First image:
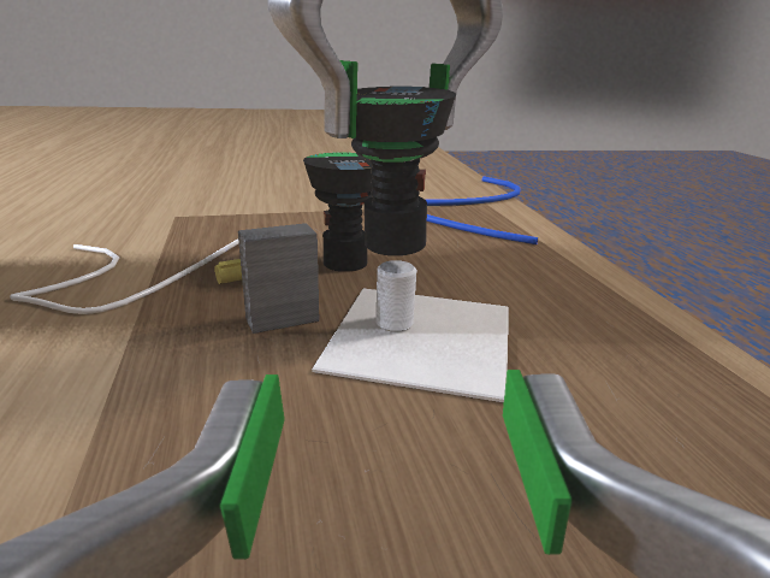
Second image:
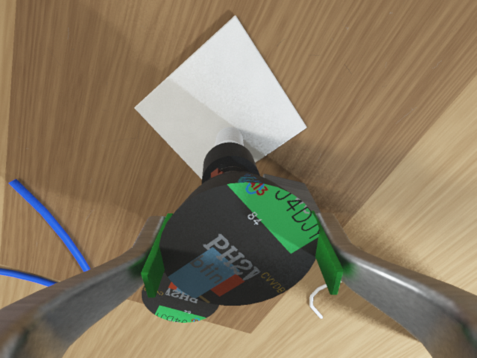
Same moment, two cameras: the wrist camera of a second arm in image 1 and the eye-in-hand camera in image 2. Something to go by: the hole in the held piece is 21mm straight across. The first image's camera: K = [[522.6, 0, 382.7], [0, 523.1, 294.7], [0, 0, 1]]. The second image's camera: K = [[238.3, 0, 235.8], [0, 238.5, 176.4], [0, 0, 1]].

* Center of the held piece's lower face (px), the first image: (395, 243)
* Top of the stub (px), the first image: (397, 266)
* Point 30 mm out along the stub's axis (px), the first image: (399, 211)
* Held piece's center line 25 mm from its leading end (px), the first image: (395, 196)
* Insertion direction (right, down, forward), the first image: [-0.03, 0.90, 0.43]
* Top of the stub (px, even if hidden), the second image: (229, 156)
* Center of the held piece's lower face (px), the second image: (229, 166)
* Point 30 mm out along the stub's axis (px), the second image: (228, 177)
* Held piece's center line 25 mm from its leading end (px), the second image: (231, 186)
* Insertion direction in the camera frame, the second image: [-0.02, -0.46, 0.89]
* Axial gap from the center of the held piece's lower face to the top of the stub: 12.3 mm
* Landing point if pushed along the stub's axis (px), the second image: (229, 158)
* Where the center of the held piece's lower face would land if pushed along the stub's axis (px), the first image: (394, 265)
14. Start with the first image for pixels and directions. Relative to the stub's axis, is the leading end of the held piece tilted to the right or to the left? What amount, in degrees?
3° right
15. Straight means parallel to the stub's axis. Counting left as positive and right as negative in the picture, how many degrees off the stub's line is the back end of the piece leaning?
3°
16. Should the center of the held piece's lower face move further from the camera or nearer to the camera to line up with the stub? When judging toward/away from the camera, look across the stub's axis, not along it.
Nearer
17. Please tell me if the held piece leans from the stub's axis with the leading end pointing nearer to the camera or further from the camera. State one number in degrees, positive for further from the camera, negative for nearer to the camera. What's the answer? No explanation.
3
